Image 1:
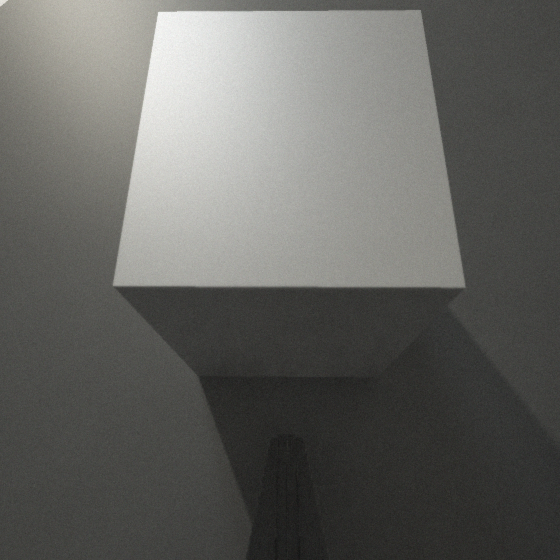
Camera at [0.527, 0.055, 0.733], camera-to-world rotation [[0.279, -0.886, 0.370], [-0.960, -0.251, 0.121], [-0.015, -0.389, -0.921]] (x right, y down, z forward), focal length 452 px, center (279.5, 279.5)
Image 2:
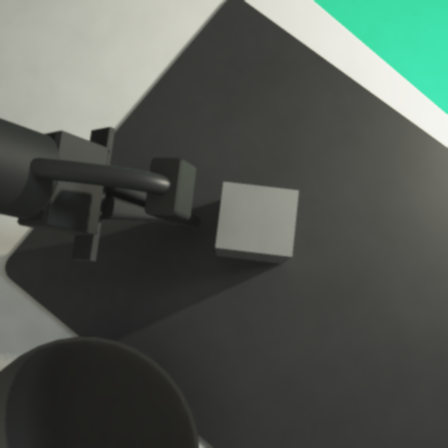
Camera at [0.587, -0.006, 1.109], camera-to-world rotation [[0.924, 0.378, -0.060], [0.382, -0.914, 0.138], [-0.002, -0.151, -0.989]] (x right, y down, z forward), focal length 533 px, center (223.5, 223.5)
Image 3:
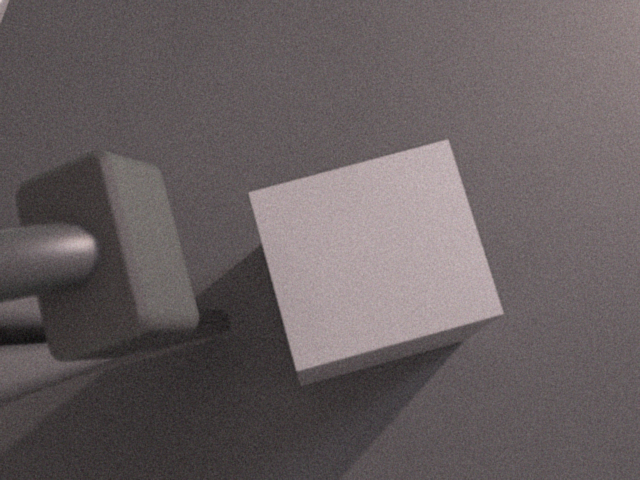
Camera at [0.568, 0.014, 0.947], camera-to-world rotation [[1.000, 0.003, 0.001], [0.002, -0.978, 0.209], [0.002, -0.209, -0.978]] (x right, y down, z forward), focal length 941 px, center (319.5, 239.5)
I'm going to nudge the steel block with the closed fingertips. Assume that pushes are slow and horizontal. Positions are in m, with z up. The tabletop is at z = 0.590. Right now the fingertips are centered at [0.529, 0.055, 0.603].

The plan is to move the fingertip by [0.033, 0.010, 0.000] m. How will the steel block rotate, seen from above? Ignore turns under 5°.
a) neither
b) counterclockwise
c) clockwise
a
